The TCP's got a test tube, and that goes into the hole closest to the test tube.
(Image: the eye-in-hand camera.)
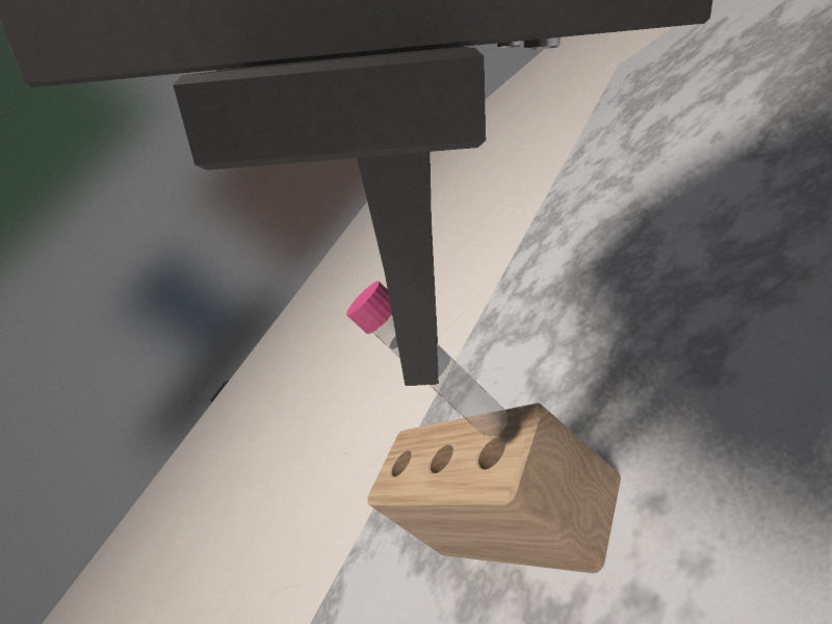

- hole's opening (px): [490, 452]
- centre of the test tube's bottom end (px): [500, 428]
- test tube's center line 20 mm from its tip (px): [444, 375]
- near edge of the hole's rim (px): [498, 459]
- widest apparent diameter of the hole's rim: 36 px
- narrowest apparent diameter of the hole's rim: 20 px
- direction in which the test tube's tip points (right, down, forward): [0.69, 0.67, 0.29]
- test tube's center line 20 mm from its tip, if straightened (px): [441, 379]
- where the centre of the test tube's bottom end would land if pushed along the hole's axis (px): [510, 437]

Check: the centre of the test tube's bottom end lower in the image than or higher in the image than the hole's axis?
higher

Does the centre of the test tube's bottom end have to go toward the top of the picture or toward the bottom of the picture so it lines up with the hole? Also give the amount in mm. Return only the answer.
6.0 mm down

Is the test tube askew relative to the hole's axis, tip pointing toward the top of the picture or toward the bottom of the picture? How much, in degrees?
3 degrees down

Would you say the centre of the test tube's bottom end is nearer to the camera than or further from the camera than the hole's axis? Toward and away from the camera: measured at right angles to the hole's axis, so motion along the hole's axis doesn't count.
nearer
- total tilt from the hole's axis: 3 degrees
